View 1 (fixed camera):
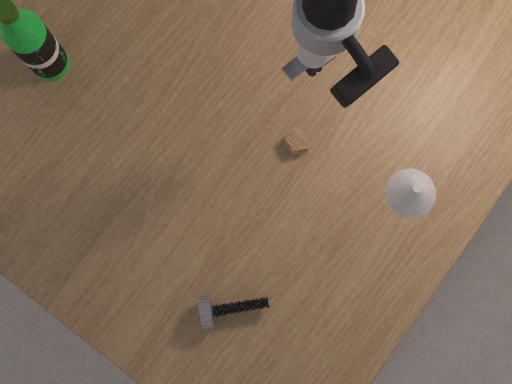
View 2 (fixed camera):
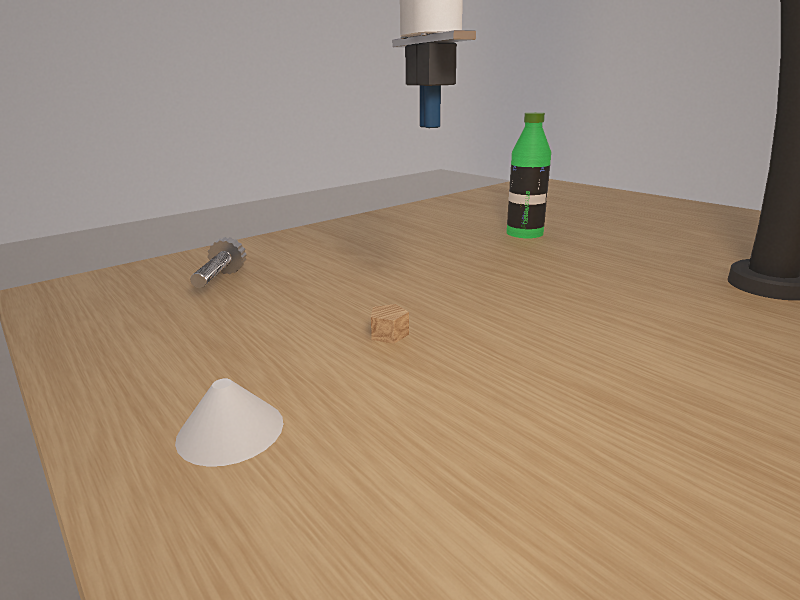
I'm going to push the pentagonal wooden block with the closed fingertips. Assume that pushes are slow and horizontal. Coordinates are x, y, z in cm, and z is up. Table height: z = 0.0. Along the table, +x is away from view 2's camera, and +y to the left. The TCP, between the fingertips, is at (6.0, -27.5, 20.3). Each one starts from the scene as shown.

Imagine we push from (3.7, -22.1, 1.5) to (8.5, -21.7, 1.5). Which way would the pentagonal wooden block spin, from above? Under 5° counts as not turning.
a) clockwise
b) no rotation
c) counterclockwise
a

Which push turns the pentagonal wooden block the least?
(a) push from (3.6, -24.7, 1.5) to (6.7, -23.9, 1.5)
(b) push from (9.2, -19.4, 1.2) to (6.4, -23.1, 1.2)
(a)

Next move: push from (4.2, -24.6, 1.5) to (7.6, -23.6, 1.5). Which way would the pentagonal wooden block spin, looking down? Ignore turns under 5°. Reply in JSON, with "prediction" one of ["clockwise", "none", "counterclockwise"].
{"prediction": "none"}
